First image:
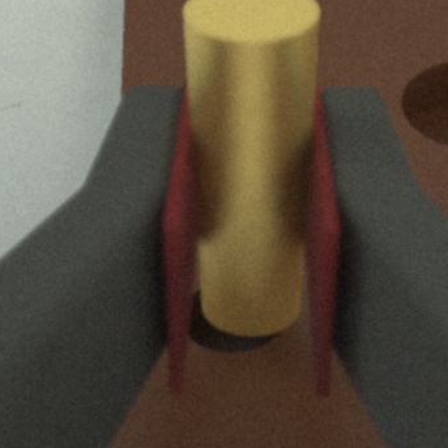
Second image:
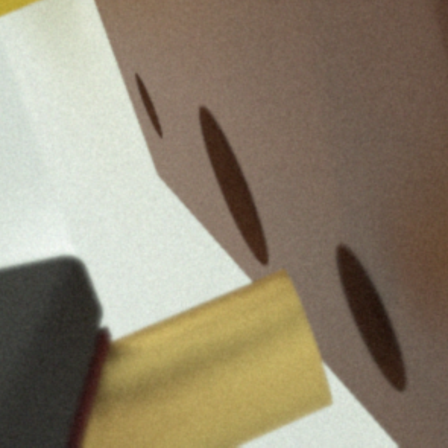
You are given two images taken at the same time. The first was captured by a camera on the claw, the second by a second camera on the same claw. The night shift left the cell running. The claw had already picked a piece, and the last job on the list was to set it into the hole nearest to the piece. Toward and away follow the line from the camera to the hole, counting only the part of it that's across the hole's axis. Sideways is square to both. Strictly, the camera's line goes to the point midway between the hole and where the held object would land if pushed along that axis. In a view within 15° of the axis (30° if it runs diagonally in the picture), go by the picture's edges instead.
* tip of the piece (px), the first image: (251, 306)
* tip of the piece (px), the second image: (307, 336)
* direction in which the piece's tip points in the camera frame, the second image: [0.92, -0.34, 0.19]
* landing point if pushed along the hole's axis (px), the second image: (371, 302)
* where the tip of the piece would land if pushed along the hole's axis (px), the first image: (250, 324)
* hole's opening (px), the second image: (370, 318)
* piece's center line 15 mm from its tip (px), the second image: (165, 398)
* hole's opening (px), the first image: (232, 315)
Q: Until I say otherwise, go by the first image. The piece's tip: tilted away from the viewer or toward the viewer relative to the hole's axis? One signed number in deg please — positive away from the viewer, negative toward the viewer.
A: -9
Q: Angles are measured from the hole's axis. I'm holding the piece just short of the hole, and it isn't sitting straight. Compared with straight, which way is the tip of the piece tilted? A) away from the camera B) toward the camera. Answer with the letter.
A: B
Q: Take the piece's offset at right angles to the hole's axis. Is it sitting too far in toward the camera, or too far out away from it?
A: Too far in toward the camera
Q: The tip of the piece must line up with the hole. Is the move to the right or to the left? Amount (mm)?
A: 3.0 mm left
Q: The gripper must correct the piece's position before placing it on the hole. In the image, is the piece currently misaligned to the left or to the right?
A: To the right
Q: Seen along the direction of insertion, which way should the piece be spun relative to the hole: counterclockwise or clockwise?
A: It should be spun counterclockwise.
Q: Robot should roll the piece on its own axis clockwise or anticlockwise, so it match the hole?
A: anticlockwise
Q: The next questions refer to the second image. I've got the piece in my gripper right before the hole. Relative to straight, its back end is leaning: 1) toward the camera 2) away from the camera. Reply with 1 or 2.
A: 2
